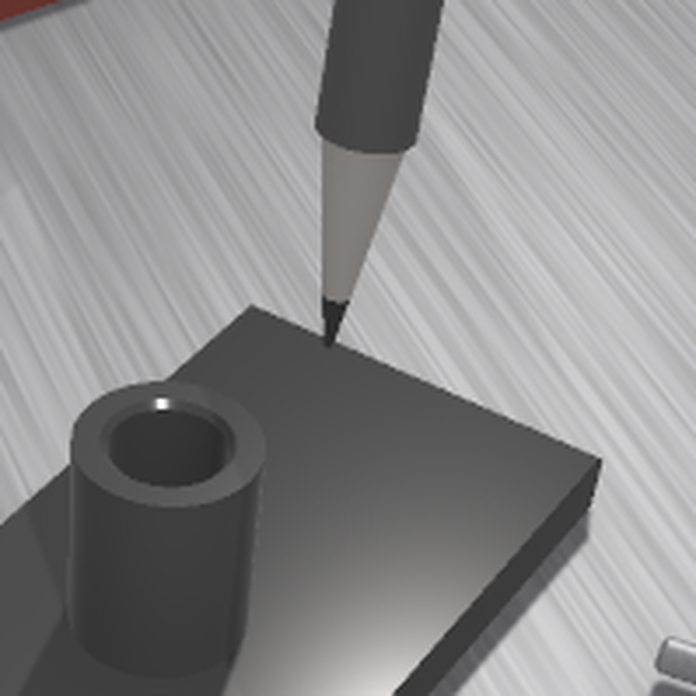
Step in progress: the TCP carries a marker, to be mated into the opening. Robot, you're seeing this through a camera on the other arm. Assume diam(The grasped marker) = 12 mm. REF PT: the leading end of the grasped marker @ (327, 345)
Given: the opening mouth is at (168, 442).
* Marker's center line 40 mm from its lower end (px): (384, 24)
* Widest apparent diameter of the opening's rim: 122 px
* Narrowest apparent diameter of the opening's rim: 78 px
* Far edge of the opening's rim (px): (173, 404)
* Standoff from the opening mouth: 1.6 cm
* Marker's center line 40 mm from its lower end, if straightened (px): (365, 43)
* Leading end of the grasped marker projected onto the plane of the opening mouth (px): (315, 444)

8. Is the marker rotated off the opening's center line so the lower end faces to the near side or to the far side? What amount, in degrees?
Near side, 7°

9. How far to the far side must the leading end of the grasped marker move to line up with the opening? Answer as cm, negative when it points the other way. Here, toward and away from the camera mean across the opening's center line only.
-0.2

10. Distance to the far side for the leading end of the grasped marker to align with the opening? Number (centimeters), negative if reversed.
-0.2

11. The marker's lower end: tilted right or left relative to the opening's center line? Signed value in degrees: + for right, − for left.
-3

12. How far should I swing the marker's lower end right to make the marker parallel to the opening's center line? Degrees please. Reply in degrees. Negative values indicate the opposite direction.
3
